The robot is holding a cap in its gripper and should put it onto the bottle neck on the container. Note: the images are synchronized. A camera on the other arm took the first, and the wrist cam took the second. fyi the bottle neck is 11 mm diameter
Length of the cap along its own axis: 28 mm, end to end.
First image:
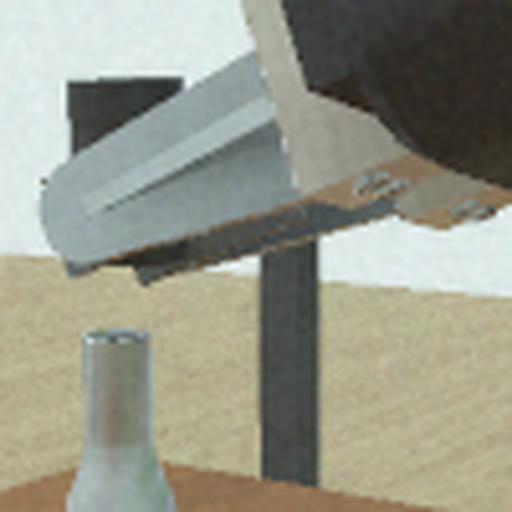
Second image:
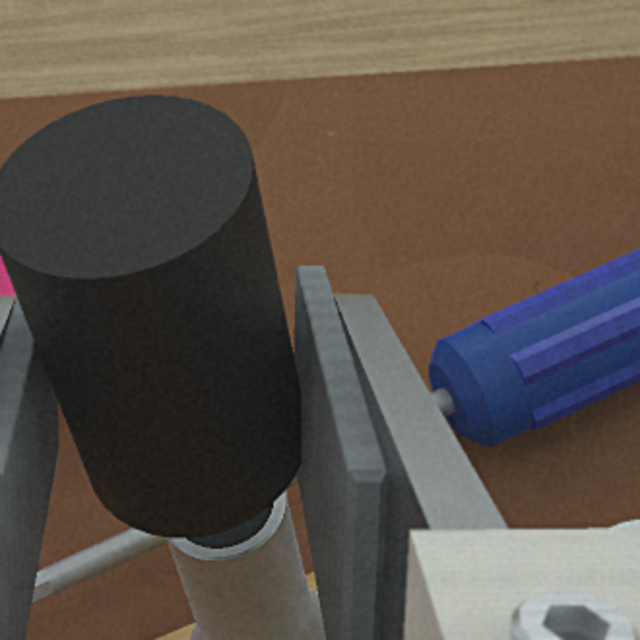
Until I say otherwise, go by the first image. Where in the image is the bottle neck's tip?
(116, 334)
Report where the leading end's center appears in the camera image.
(128, 259)
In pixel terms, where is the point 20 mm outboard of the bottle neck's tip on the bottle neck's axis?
(113, 206)
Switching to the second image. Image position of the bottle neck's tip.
(222, 501)
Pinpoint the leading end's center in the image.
(196, 440)
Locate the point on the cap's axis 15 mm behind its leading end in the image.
(158, 311)
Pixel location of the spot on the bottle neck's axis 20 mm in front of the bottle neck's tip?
(177, 348)
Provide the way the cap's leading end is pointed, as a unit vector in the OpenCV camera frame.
[0.18, 0.77, 0.61]
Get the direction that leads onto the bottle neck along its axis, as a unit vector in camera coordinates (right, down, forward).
[0.18, 0.77, 0.61]
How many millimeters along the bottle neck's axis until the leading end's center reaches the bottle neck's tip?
11.9 mm
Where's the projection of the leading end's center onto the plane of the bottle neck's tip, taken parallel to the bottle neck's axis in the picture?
(222, 527)
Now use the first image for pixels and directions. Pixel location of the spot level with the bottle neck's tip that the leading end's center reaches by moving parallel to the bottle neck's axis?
(130, 335)
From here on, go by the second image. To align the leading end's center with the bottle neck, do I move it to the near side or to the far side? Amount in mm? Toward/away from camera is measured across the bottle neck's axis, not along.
2.4 mm to the far side
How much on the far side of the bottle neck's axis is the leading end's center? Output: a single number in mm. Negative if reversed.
-2.4
